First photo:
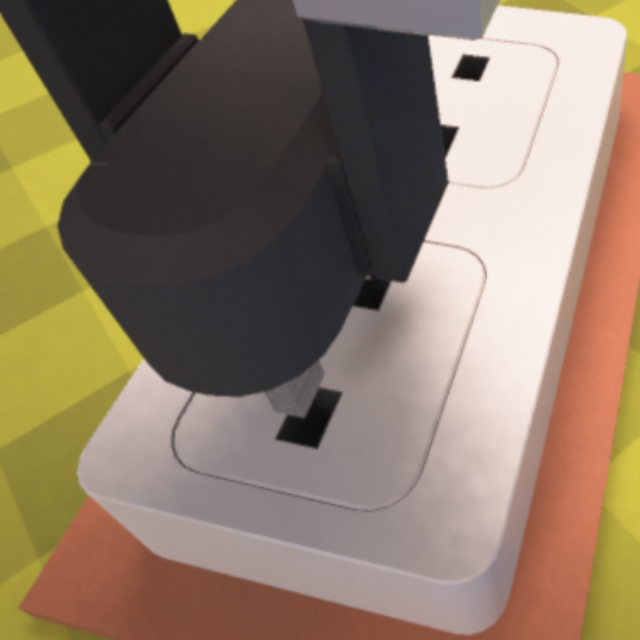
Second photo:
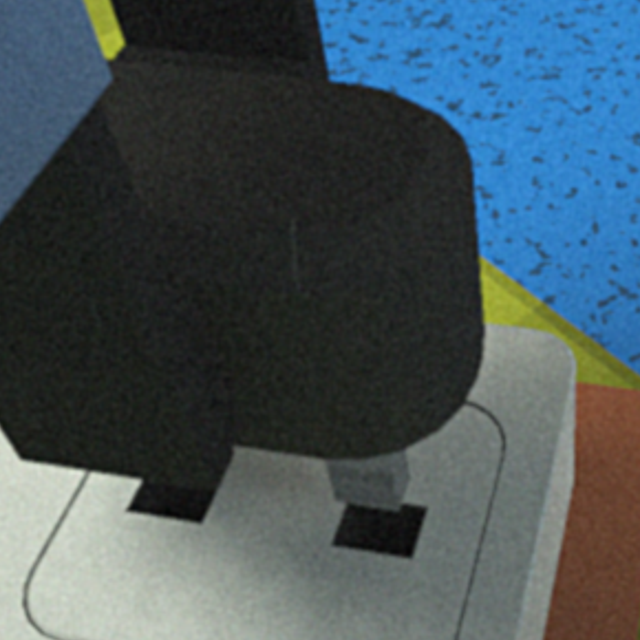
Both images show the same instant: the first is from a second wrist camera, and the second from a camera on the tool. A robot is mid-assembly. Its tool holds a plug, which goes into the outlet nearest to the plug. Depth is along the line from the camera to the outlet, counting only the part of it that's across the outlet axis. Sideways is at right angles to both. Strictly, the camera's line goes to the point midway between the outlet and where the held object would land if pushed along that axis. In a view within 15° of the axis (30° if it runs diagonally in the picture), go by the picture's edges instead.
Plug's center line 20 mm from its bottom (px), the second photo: x=219, y=339
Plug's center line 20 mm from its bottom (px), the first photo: x=300, y=228
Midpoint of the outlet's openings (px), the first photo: x=341, y=346
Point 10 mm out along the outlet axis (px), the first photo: x=326, y=305
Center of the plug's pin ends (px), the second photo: x=266, y=474
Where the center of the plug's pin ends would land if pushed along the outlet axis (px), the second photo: x=277, y=506
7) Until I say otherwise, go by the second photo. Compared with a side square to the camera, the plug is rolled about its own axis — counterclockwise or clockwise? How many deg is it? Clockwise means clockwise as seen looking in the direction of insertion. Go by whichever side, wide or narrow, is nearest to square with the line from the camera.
36° clockwise
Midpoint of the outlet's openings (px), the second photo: x=276, y=509
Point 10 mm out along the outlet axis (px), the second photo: x=256, y=451
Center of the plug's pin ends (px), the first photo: x=335, y=323
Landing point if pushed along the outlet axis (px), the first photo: x=343, y=346
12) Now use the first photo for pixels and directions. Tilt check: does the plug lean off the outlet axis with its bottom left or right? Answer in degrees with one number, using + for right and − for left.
0
